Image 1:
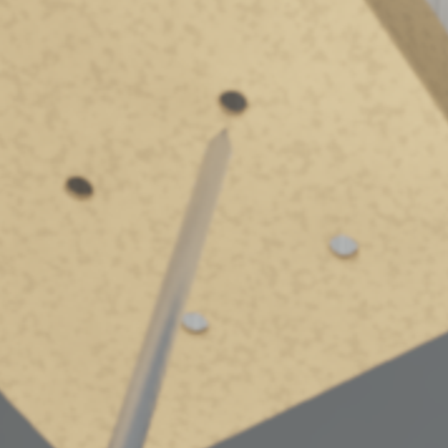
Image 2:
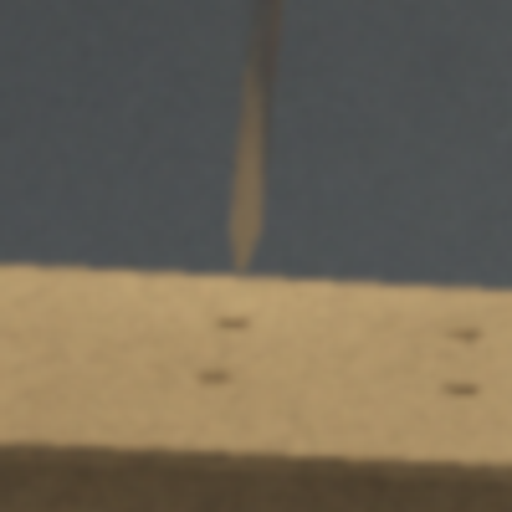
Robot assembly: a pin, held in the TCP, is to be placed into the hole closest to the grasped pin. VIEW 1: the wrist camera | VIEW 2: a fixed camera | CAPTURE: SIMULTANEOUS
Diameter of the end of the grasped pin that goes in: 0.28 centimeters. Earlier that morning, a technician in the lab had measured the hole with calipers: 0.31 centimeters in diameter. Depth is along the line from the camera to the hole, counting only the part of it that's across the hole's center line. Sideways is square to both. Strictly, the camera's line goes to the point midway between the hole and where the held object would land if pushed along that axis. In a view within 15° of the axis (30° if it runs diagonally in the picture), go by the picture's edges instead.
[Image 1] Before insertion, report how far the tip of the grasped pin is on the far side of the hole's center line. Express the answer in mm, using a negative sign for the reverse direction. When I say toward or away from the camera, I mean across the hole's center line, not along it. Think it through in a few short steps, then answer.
Image 1: tip at [225, 129], hole at [232, 105]
Image 2: tip at [240, 274], hole at [232, 322]
Let g be the gap along the axis, d the offset away from image 1's camera, and s the offset to the right in image 1
s ≈ 0.1 mm
In image 1 it looks 2.6 mm out along the axis: 0.49 g + 0.87 d = 2.6
In image 2 it looks 4.3 mm out along the axis: 0.97 g - 0.18 d + 0.13 s = 4.3
Solving: g = 4.5 mm, d = 0.5 mm
Final answer: +0.5

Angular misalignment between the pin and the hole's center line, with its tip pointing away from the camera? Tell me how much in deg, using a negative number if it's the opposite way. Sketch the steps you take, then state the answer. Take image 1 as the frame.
Tip at [225, 129]
50 mm back along its center line: [132, 426]
If it were straight, that would be at [133, 426]
The difference has a component of 0.3 px away from the camera
At about 9.5 px/mm, that's 0.3 / 9.5 = 0.0 mm
Its tail end leans asin(0.0 / 50) = 0° that way
Final answer: 0
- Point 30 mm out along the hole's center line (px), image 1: [184, 258]
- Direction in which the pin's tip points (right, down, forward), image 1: [0.00, -0.60, 0.80]
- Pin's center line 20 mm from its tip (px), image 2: [261, 55]
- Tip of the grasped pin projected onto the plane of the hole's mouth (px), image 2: [236, 323]
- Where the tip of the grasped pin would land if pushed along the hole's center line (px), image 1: [231, 108]
